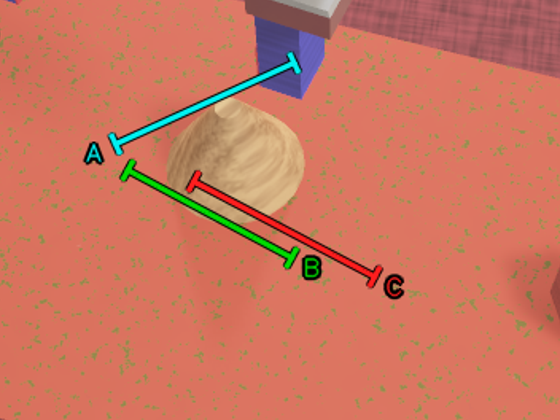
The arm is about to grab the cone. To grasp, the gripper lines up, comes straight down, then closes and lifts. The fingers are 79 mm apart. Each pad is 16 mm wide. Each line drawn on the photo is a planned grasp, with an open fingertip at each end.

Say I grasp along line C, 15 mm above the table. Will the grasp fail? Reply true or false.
true
